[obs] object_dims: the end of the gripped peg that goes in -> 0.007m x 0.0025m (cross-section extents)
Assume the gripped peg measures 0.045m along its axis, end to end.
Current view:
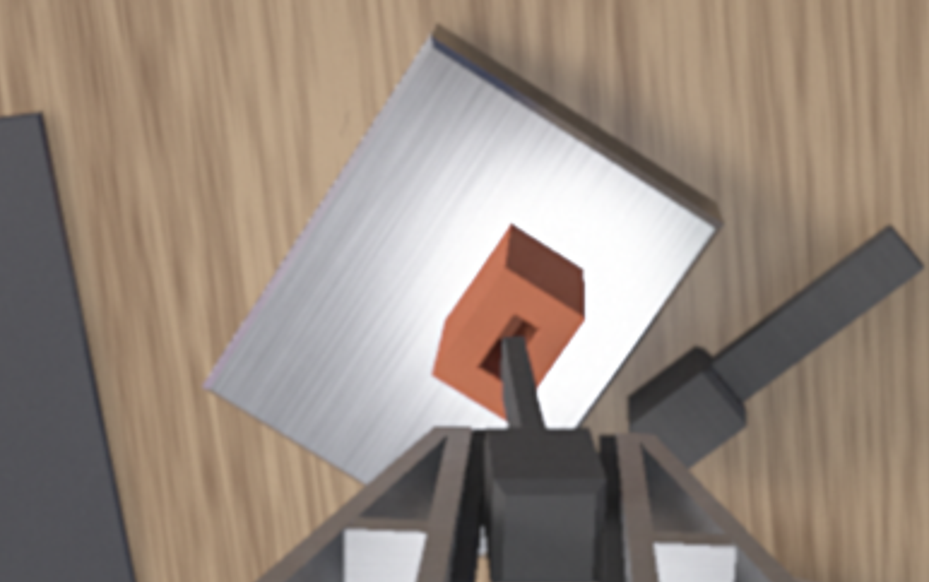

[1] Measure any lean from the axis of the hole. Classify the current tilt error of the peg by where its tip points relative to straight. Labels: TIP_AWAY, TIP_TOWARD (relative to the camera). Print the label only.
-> TIP_AWAY
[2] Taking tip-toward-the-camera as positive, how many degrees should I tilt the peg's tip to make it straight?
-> 4 degrees
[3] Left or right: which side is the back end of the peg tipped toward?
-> Right
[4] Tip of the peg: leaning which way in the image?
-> Left
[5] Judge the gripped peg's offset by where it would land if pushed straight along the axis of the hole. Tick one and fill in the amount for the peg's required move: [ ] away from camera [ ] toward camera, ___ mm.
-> Toward camera, 1 mm
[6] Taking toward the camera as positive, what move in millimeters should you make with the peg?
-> 1 mm
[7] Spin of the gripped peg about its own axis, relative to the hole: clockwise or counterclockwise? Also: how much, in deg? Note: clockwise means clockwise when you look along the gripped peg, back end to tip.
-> Counterclockwise, 31°
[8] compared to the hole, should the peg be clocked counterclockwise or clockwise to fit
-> clockwise
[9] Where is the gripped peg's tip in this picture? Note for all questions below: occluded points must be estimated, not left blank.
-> (512, 364)
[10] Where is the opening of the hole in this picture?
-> (508, 348)
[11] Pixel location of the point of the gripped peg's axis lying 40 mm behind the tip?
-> (544, 514)
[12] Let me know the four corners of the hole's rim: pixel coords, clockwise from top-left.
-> (514, 313), (539, 329), (502, 382), (477, 367)
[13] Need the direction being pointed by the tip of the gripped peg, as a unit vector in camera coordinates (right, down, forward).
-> [-0.08, -0.14, 0.99]
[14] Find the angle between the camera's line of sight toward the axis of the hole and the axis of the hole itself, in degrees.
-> 22°
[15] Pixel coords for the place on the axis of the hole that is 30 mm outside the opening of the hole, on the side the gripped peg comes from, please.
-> (496, 463)
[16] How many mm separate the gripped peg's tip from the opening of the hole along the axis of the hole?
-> 3 mm
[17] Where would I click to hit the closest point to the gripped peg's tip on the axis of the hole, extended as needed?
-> (507, 358)
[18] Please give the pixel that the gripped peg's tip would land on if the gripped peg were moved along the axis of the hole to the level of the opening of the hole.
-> (513, 354)
